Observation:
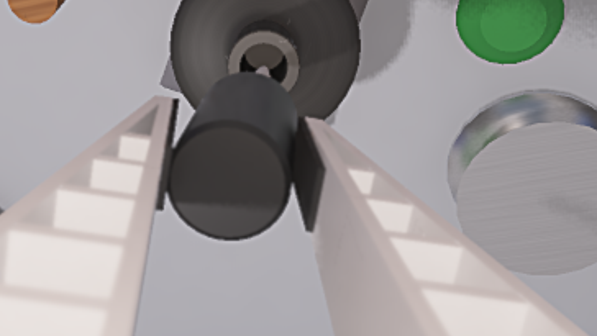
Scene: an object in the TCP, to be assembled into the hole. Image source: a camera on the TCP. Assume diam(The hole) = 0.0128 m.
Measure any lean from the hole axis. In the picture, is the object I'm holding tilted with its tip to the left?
No

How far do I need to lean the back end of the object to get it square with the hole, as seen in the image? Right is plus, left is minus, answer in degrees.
3.2°

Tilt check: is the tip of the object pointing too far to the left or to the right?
right

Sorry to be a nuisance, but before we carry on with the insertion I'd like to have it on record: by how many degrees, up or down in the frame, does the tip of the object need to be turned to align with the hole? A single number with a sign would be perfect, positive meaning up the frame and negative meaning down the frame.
-4.5°
